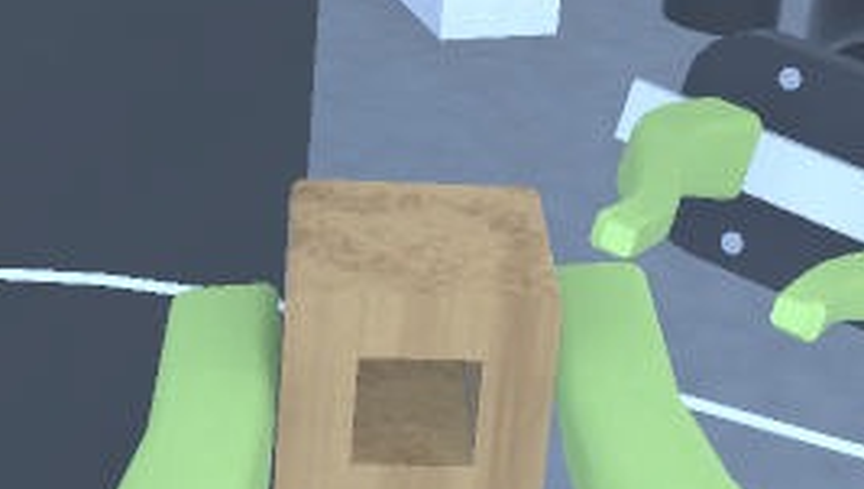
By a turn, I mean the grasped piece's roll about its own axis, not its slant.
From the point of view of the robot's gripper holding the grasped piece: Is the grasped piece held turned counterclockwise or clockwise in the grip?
Clockwise

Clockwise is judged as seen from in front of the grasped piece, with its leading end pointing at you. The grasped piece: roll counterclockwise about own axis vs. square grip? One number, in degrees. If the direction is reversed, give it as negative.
+7

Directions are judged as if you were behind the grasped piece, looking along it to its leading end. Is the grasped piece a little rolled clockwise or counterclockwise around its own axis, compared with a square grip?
Clockwise
